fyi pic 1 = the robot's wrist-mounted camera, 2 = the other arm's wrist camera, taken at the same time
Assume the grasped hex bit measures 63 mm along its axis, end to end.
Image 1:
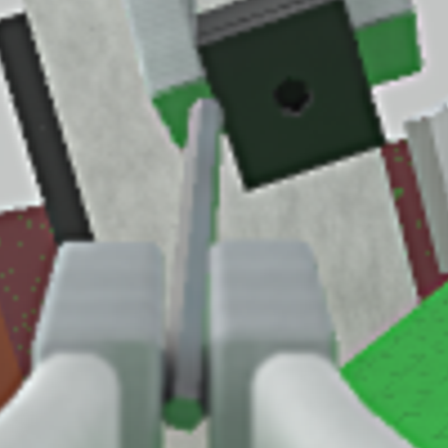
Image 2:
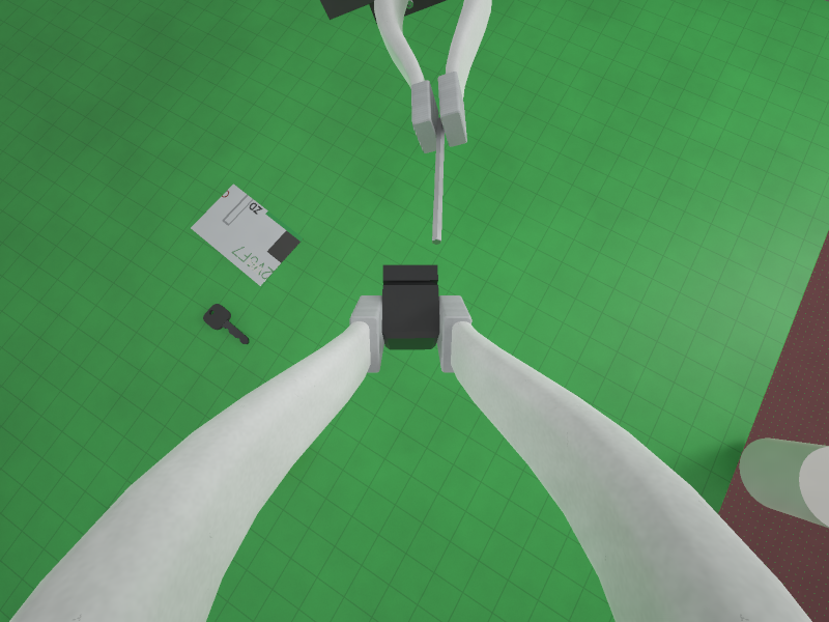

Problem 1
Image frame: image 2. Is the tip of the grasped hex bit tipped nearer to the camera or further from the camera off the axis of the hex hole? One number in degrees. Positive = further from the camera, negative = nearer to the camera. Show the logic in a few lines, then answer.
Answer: Tip at [436, 242]
50 mm back along its center line: [440, 142]
If it were straight, that would be at [432, 130]
The difference has a component of 11.0 px further from the camera
At about 1.99 px/mm, that's 11.0 / 1.99 = 5.5 mm
Its rear end leans asin(5.5 / 50) = 6° that way, so its tip points nearer to the camera
=> -6
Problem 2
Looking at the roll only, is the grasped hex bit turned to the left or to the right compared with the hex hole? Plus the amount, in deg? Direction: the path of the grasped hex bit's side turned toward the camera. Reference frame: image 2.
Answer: Unclear from this view: probably between 20° left and 14° right. I'd look again from closer, or from another side.
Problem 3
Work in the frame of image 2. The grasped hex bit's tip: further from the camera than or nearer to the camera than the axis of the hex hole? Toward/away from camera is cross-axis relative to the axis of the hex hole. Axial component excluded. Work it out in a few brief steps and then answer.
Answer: Image 2: tip at [436, 242], hex hole at [410, 277]
Image 1: tip at [206, 112], hex hole at [292, 96]
Let g be the gap along the axis, d the offset away from image 2's camera, and s the offset to the right in image 2
s ≈ 9.5 mm
In image 2 it looks 12.0 mm out along the axis: 0.91 g - 0.42 d + 0.02 s = 12.0
In image 1 it looks -1.0 mm out along the axis: 0.22 g + 0.97 d - 0.01 s = -1.0
Solving: g = 11.4 mm, d = -3.5 mm
=> nearer
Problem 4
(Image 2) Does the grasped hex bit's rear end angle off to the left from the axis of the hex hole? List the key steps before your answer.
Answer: Tip at [436, 242]
50 mm back along its center line: [440, 142]
If it were straight, that would be at [432, 130]
The difference has a component of 8.4 px to the right
At about 2.5 px/mm, that's 8.4 / 2.5 = 3.4 mm
Its rear end leans asin(3.4 / 50) = 4° that way, so its tip points to the left
=> no
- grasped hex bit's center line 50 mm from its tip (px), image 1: [189, 327]
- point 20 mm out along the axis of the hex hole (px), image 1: [304, 138]
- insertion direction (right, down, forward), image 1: [0.02, -0.35, 0.94]
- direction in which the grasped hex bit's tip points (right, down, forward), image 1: [0.05, -0.47, 0.88]
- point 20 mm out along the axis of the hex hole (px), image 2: [409, 227]
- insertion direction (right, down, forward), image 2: [0.01, 0.94, -0.33]
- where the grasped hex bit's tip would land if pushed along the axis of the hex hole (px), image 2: [437, 271]
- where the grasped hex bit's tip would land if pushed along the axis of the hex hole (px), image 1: [206, 89]
